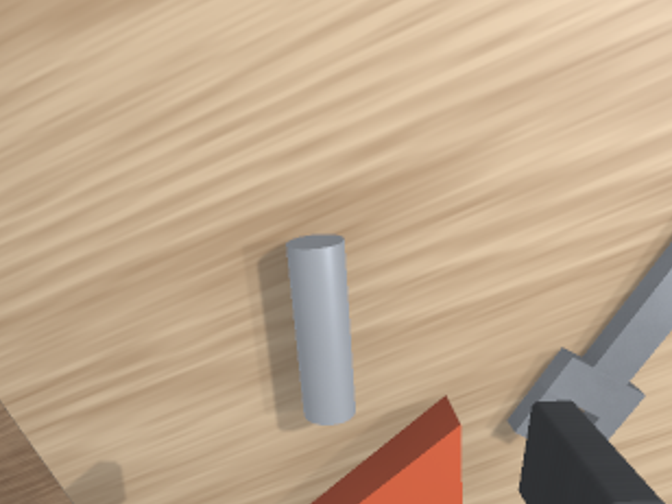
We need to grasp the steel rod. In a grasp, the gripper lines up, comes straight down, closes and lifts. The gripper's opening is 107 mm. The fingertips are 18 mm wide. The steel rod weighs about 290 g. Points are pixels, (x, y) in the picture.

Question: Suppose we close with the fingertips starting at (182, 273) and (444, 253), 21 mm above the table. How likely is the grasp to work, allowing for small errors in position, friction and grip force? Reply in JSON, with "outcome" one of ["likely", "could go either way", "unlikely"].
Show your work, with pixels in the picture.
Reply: Way in: clear.
The fingers overlap it by 4 mm from their tips.
They meet a corner or a slope.
That's too steep for friction to hold.
Answer: {"outcome": "unlikely"}
